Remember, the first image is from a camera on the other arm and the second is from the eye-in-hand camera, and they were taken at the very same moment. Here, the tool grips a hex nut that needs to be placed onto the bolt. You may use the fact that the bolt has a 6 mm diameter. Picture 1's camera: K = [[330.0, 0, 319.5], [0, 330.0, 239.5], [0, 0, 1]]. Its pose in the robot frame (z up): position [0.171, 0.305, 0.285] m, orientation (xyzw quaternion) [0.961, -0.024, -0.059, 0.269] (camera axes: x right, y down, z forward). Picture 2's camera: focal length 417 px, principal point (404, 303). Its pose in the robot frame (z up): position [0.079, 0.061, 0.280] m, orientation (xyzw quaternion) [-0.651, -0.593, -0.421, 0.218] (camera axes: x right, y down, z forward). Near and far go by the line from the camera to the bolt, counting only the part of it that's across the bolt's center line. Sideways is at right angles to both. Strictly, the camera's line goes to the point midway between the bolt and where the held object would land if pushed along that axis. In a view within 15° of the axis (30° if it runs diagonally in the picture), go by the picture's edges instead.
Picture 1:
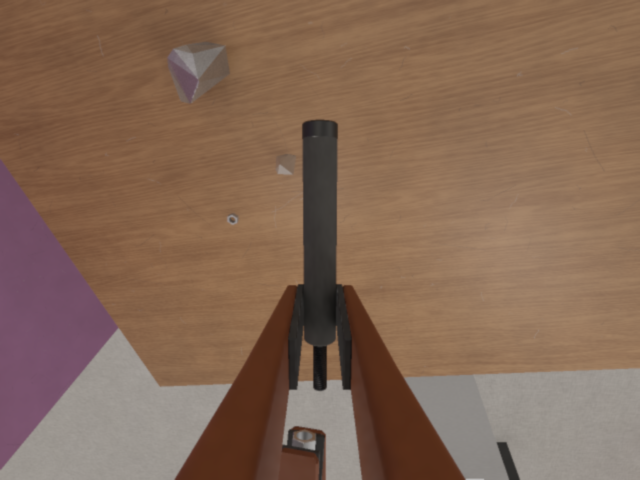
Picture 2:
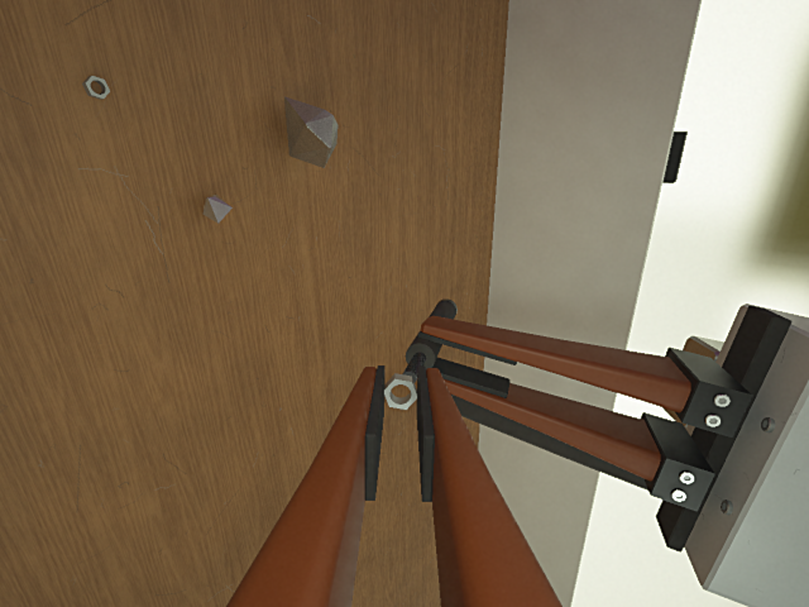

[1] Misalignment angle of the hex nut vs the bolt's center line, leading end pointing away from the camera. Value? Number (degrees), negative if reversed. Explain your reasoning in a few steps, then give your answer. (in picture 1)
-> Leading end at (304, 435)
10 mm back along its center line: (302, 460)
If it were straight, that would be at (304, 456)
The difference has a component of 4.1 px toward the camera
At about 1.89 px/mm, that's 4.1 / 1.89 = 2.2 mm
Its tail end leans asin(2.2 / 10) = 13° that way, so its leading end points away from the camera
Answer: 13
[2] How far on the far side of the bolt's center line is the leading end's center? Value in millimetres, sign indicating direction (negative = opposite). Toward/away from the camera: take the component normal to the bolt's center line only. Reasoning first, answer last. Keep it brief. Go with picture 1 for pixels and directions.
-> Picture 1: leading end at (304, 435), bolt at (320, 387)
Picture 2: leading end at (400, 387), bolt at (408, 378)
Let g be the gap along the axis, d the offset away from picture 1's camera, and s the offset to the right in picture 1
s ≈ -6.7 mm
In picture 1 it looks 18.8 mm out along the axis: 0.84 g - 0.54 d - 0.01 s = 18.8
In picture 2 it looks -0.8 mm across the axis (right is positive): -0.97 d + 0.24 s = -0.8
Solving: g = 21.8 mm, d = -0.8 mm
Answer: -0.8
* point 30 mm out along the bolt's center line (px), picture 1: (320, 451)
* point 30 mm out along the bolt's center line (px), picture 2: (387, 416)
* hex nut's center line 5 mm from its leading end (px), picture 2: (400, 394)
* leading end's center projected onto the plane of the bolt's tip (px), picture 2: (414, 363)
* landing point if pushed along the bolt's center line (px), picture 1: (304, 388)
